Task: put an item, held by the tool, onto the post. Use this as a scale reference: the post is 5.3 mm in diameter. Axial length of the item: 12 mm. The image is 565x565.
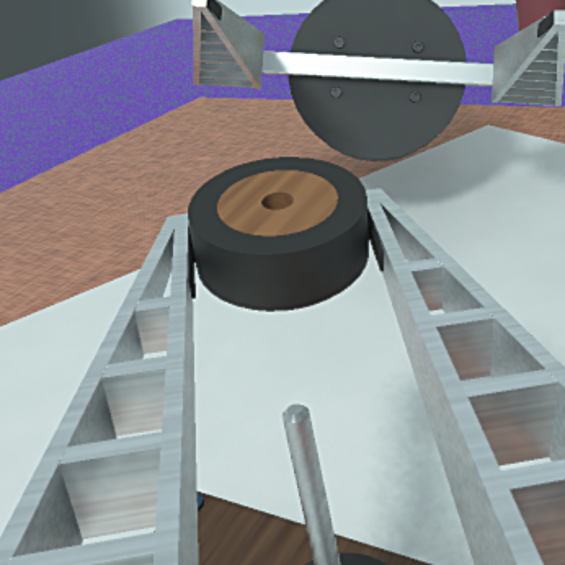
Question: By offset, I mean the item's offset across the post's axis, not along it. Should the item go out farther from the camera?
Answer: No

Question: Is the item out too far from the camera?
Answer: Yes

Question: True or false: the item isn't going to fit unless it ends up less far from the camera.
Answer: True

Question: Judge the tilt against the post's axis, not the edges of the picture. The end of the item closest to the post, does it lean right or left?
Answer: It leans left.

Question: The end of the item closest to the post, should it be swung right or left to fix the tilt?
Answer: It should be swung right.

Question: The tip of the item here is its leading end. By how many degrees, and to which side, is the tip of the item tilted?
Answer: 4° to the left

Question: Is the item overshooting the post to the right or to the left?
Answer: right

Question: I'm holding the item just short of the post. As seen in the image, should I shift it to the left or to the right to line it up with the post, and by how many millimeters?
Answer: To the left, 3.6 mm

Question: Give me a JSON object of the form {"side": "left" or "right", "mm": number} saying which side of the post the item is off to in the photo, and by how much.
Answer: {"side": "right", "mm": 3.6}

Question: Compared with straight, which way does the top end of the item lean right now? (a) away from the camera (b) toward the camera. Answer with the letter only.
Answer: b

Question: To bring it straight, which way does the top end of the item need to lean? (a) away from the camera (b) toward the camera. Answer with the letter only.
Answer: a

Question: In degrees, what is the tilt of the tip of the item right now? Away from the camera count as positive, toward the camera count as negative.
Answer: +10°
